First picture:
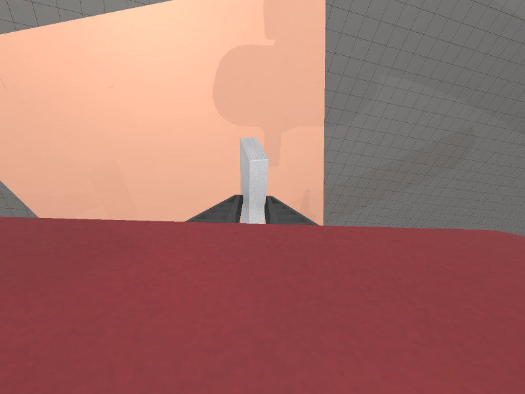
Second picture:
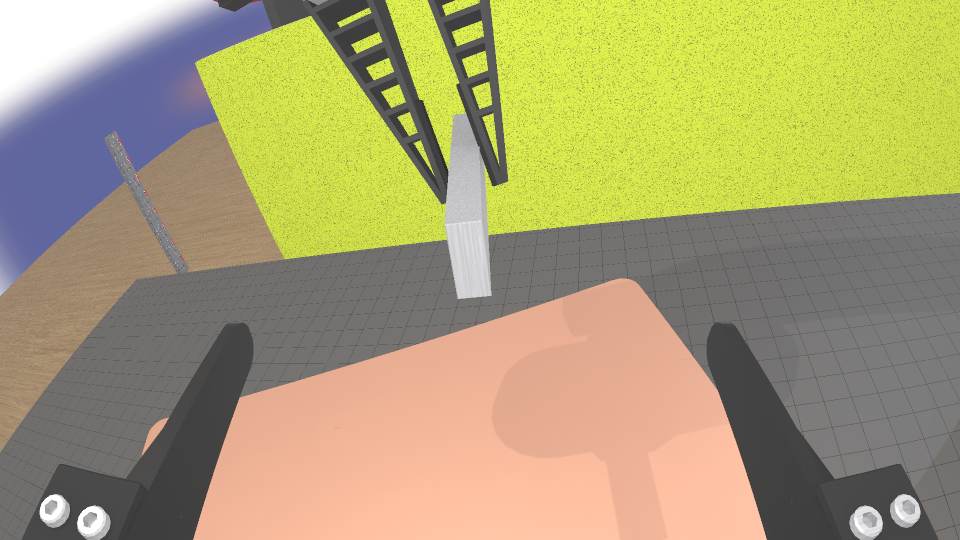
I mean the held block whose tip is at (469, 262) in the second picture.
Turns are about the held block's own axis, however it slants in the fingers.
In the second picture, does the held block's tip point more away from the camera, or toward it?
Toward
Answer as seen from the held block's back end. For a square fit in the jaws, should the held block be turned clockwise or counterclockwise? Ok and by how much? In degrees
15 deg clockwise
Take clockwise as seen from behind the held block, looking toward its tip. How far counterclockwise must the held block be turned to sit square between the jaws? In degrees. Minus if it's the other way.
-15
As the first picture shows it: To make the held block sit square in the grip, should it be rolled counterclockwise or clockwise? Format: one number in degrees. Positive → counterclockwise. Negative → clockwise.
-15
